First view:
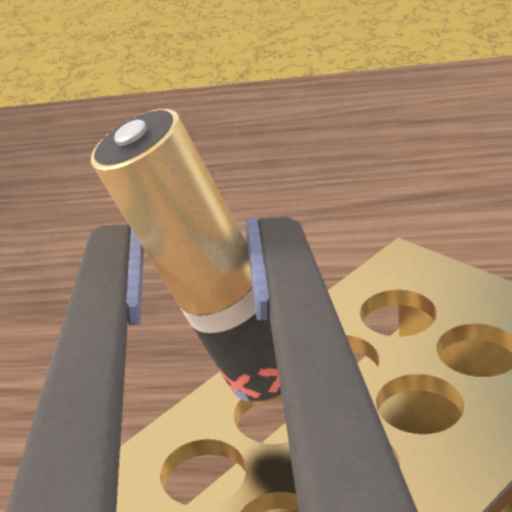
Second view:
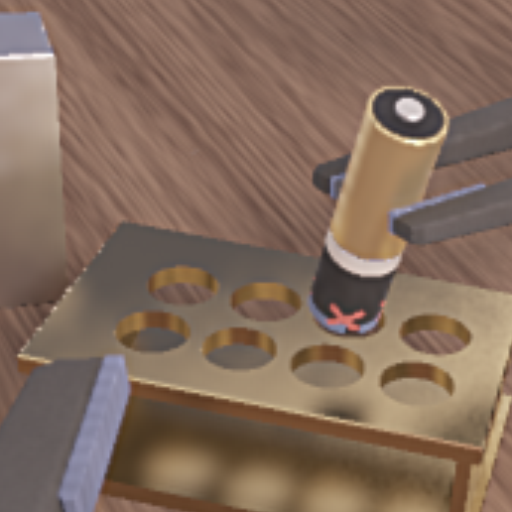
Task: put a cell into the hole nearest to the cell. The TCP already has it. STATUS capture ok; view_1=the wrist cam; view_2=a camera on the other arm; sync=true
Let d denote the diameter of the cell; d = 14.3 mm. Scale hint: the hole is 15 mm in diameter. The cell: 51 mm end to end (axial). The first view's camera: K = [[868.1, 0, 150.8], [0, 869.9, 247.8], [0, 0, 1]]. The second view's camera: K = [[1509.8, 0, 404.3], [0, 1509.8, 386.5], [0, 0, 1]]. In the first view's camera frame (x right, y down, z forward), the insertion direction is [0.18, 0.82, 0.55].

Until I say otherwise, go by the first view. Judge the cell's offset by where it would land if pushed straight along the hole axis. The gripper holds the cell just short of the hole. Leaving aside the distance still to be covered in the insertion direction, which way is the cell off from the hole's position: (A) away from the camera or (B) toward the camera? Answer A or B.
B

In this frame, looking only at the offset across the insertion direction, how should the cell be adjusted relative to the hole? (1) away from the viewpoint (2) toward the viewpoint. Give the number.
1

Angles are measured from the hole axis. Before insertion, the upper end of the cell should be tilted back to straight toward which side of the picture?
Right

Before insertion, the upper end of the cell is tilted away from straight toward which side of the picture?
Left
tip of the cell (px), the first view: (268, 371)
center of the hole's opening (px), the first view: (274, 412)
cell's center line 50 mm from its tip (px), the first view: (132, 136)
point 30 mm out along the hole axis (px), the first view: (256, 282)
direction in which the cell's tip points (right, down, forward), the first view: [0.46, 0.74, 0.49]
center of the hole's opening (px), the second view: (327, 366)
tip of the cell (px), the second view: (343, 307)
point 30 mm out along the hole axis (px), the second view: (335, 235)
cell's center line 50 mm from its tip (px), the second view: (408, 112)
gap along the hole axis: 13.0 mm
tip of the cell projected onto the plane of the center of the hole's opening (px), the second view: (340, 361)
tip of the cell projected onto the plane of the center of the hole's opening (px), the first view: (275, 424)
